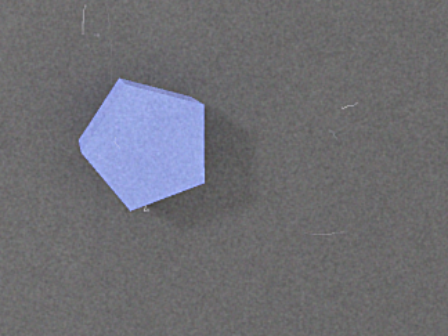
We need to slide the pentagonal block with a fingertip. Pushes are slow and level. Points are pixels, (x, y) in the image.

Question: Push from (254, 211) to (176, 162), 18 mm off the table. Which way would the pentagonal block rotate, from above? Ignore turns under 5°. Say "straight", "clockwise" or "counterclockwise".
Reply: straight
